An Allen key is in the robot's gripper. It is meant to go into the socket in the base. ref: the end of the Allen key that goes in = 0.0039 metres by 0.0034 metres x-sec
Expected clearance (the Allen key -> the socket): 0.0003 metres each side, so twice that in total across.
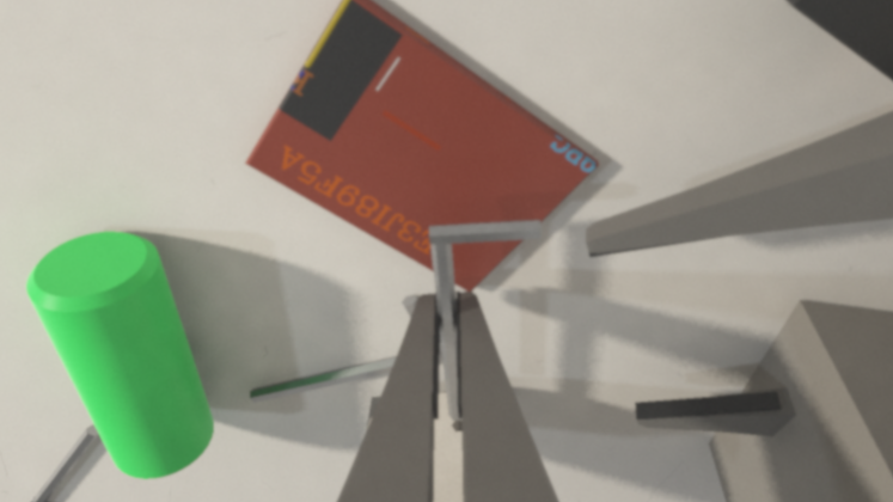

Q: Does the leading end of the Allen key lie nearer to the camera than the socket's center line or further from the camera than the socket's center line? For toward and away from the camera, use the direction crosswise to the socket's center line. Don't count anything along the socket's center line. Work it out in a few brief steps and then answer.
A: Leading end at (456, 415), socket at (460, 424)
Gap along the axis ≈ 2.7 mm
Pushed straight in, it lands at (458, 422)
Its miss has a component of 3.0 px further from the camera
Scale that way ≈ 3.3 px/mm
Offset = 3.0 / 3.3 = 0.9 mm
Answer: Further

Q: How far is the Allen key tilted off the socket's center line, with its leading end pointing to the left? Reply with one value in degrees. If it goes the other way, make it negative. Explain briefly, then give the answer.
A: Leading end at (456, 415)
50 mm back along its center line: (441, 249)
If it were straight, that would be at (416, 250)
The difference has a component of 24.4 px to the right
At about 5.19 px/mm, that's 24.4 / 5.19 = 4.7 mm
Its back end leans asin(4.7 / 50) = 5° that way, so its leading end points to the left
Answer: +5

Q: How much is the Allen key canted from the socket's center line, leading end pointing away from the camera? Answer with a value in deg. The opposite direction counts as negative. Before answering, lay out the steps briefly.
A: Leading end at (456, 415)
50 mm back along its center line: (441, 249)
If it were straight, that would be at (416, 250)
The difference has a component of 3.4 px nearer to the camera
At about 3.08 px/mm, that's 3.4 / 3.08 = 1.1 mm
Its back end leans asin(1.1 / 50) = 1° that way, so its leading end points further from the camera
Answer: +1

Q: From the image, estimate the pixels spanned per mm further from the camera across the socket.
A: 3.3

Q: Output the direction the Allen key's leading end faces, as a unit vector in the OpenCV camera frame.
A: [0.08, 0.77, 0.63]
